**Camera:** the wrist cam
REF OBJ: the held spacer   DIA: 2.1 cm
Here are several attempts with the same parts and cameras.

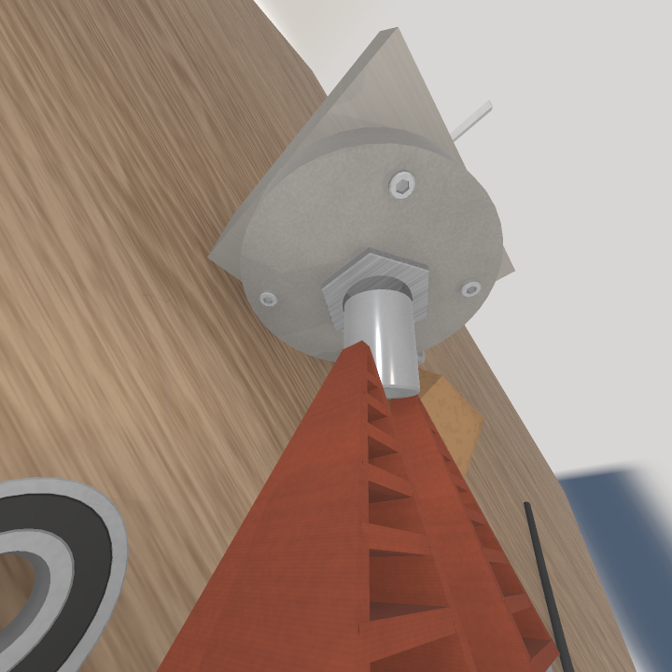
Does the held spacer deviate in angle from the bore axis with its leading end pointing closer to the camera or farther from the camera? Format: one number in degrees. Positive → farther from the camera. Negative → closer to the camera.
-20
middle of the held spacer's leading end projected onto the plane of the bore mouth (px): (376, 298)
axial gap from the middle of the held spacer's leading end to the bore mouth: 4.2 mm

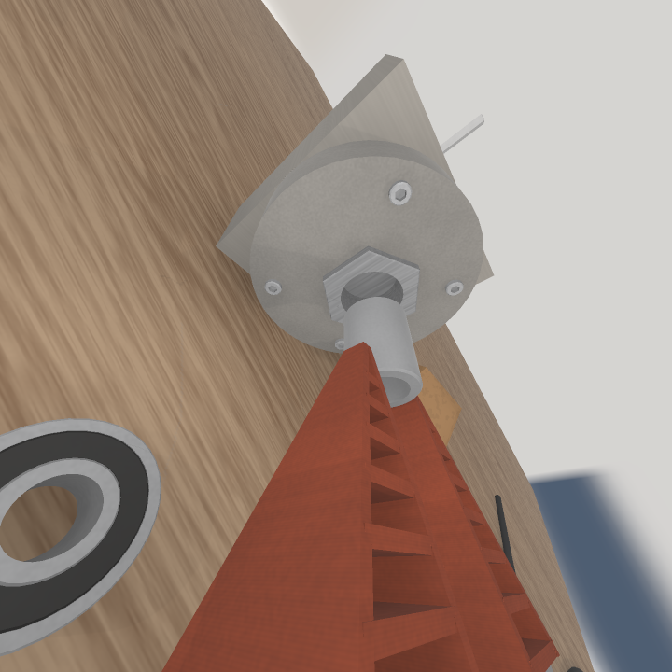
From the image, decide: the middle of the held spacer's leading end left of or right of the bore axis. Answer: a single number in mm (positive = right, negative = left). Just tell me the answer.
-0.1
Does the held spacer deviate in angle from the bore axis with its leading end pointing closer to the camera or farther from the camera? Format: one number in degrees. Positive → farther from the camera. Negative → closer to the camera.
0
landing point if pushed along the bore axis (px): (371, 297)
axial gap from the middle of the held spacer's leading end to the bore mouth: 12.2 mm

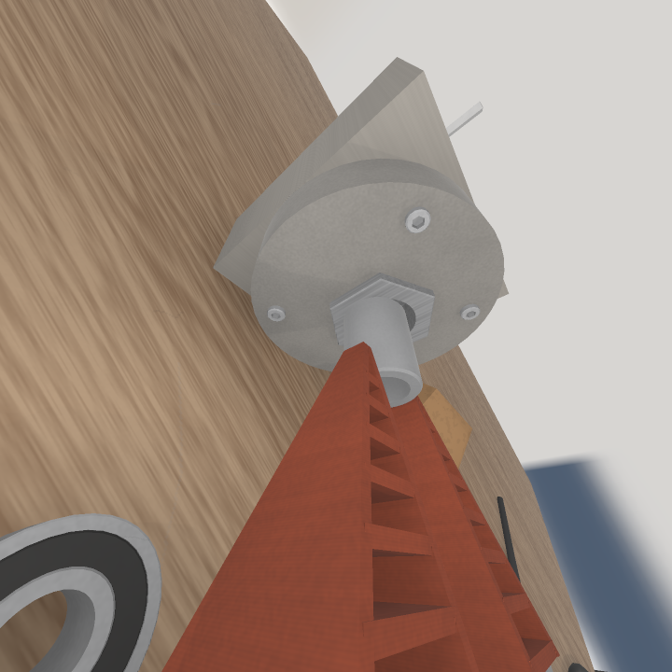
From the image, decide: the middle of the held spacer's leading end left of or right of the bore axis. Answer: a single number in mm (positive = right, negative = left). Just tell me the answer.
-2.4
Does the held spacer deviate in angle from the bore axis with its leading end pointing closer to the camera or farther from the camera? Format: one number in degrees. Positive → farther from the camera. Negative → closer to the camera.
2
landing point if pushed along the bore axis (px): (374, 319)
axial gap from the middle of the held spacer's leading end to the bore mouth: 0.5 mm
